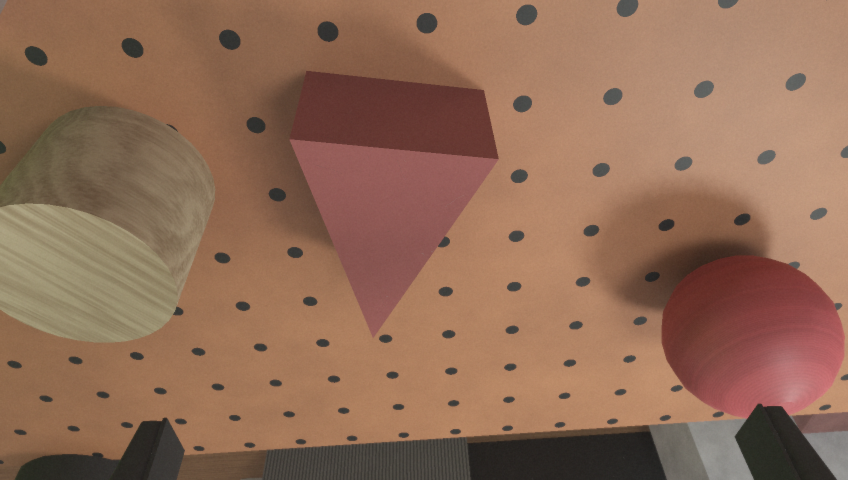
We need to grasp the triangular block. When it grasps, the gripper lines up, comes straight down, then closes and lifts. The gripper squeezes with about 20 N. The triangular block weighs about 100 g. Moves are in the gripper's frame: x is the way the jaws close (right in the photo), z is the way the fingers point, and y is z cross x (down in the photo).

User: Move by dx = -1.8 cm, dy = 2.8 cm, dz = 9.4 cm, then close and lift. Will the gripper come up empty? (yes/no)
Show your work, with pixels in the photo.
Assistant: Open fingertips: (222, 220) and (539, 215)
Their height above the table: 3.7 cm
Way in: clear.
The fingers overlap it by 0.6 cm from their tips.
Width at the pads: 4.3 cm
Once gripped, the pads press on it about 20° from head-on.
Weight: about 100 g
Center of mass: (387, 186), 0.2 cm horizontally from the middle of where it's gripped
The pads can hold that.
Answer: no

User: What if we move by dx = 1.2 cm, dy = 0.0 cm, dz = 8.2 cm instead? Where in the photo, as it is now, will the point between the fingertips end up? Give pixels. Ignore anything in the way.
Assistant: (481, 169)

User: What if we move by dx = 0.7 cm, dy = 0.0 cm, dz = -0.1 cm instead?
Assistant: (502, 428)

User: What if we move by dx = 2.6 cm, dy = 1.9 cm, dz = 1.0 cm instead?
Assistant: (575, 426)

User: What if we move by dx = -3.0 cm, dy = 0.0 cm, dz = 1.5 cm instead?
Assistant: (310, 364)
